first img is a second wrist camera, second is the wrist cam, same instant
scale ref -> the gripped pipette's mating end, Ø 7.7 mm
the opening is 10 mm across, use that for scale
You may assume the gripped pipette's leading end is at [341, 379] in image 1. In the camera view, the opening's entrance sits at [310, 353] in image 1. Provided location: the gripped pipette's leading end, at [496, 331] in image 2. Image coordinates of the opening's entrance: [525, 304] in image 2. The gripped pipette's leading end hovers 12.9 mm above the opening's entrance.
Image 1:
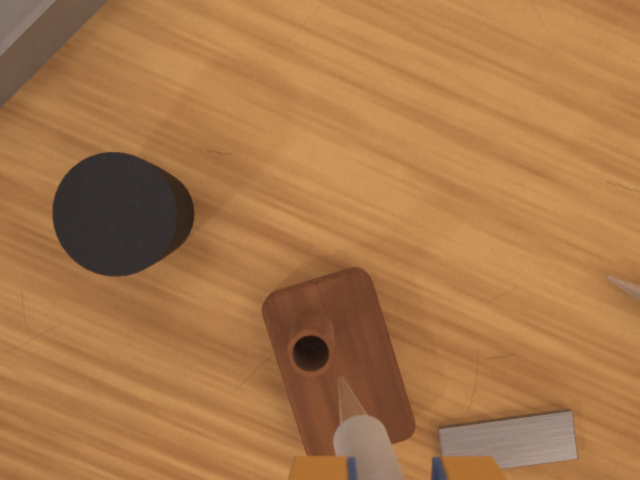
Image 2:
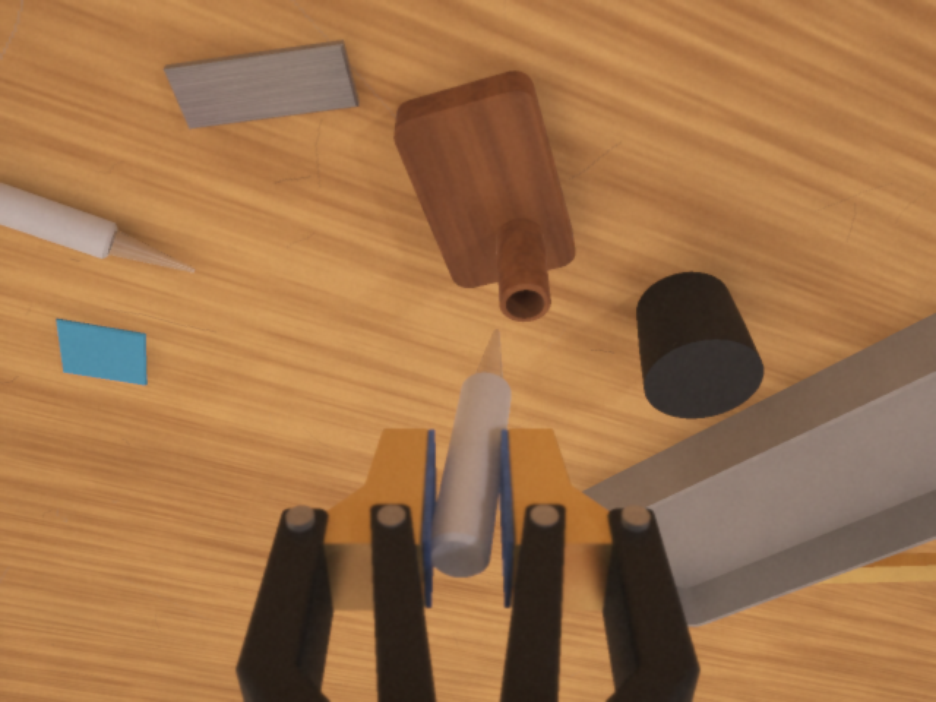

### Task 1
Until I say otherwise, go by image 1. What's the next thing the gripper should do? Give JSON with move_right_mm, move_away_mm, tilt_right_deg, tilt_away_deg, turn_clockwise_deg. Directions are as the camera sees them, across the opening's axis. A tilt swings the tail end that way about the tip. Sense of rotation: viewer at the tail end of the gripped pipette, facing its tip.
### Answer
{"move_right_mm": -7.7, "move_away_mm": -3.1, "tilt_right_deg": -7, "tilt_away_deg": -12, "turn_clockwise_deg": 0}
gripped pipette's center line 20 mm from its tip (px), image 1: [355, 425]
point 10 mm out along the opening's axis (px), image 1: [309, 363]
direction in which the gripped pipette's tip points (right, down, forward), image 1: [-0.12, -0.26, 0.96]
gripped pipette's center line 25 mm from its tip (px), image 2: [486, 393]
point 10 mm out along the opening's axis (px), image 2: [527, 331]
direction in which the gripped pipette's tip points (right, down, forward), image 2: [0.12, -0.56, 0.82]
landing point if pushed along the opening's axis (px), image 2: [495, 295]
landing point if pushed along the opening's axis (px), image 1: [339, 364]
